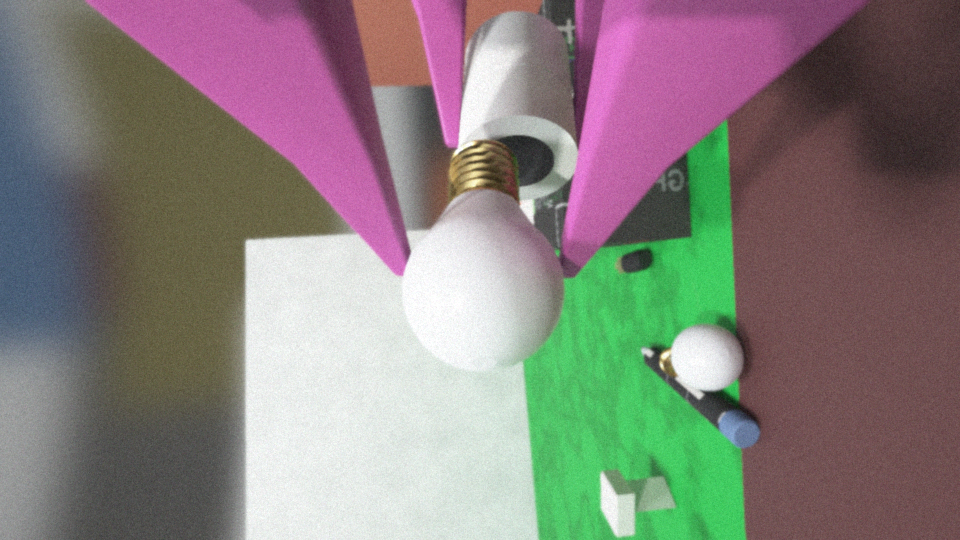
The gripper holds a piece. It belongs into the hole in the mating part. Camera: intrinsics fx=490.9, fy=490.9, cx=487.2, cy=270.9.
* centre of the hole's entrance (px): (517, 162)
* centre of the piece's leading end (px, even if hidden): (483, 164)
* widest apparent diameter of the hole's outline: 74 px
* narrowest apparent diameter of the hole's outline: 52 px
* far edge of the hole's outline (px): (516, 187)
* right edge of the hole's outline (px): (554, 162)
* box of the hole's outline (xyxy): [481, 134, 554, 187]
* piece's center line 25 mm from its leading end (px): (483, 243)
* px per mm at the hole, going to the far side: 2.8
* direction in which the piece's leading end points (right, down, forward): [-0.01, -0.82, 0.58]
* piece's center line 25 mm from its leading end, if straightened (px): (480, 248)
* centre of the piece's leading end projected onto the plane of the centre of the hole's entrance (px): (484, 156)
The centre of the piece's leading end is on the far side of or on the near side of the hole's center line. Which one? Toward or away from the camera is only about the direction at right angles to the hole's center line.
near side
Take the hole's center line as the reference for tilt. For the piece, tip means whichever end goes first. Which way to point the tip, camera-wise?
Toward the camera.
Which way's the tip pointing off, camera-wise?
Away from the camera.
